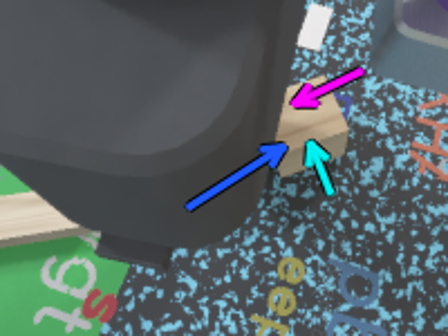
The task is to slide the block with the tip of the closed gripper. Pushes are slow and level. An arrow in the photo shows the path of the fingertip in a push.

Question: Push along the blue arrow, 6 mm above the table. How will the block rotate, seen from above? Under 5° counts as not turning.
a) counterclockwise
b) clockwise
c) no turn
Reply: c
